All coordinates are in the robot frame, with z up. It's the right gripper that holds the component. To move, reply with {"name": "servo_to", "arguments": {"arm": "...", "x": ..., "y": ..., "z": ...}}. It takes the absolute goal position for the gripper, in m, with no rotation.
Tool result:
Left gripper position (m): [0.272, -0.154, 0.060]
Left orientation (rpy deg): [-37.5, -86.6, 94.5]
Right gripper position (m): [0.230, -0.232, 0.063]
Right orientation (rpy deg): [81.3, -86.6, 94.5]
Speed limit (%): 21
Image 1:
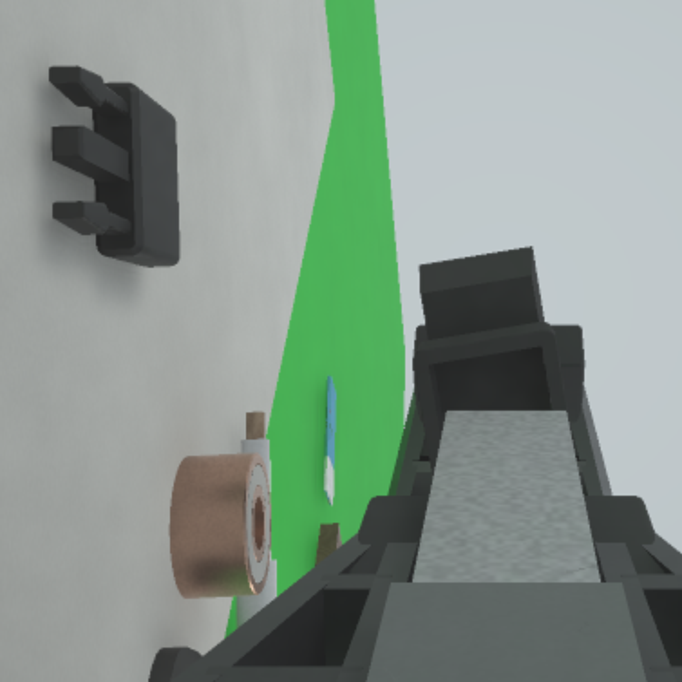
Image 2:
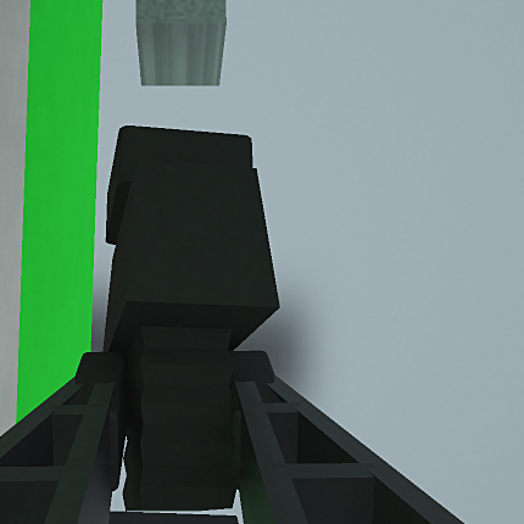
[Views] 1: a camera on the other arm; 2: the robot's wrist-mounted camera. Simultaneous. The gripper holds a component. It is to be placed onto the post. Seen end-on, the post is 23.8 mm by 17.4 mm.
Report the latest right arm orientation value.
[81.3, -86.6, 94.5]
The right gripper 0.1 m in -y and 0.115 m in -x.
{"name": "servo_to", "arguments": {"arm": "right", "x": 0.115, "y": -0.332, "z": 0.063}}
